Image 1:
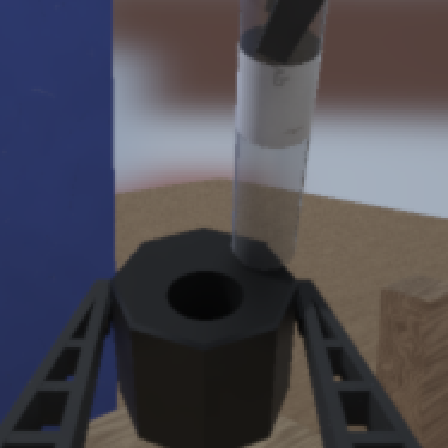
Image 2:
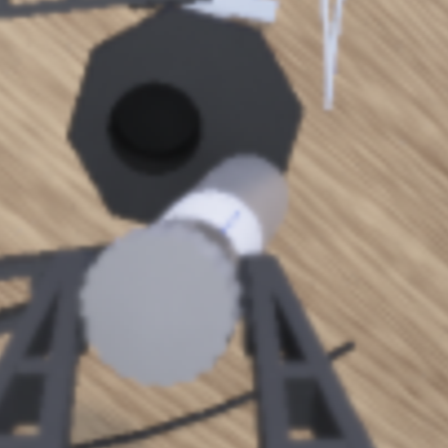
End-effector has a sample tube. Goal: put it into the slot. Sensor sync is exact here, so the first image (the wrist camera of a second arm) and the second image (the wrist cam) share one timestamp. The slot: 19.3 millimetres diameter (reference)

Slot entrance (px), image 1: (205, 294)
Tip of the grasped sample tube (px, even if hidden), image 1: (263, 248)
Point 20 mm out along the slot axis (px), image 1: (205, 228)
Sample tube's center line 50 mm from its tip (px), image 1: (276, 95)
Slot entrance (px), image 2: (154, 128)
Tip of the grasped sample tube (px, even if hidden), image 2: (247, 196)
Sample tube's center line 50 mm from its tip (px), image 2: (202, 252)
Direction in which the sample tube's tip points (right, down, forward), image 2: [0.21, -0.08, 0.97]
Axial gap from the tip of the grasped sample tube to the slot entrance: 2 mm
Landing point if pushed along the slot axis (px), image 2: (247, 195)
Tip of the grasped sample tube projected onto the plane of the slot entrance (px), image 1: (263, 253)

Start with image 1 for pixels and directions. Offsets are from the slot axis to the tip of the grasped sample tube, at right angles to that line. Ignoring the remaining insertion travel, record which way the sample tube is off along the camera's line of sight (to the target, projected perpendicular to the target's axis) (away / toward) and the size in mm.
Away, 18 mm

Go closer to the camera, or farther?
Closer.

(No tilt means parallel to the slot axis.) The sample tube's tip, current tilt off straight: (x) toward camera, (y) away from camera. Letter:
y

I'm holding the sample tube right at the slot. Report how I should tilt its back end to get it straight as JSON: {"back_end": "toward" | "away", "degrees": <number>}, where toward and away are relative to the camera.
{"back_end": "away", "degrees": 11.9}

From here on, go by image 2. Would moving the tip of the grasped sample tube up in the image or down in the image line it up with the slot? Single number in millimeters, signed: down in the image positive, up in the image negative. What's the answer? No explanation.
-14

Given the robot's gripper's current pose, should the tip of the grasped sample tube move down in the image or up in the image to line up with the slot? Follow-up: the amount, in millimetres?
Up, 14 mm
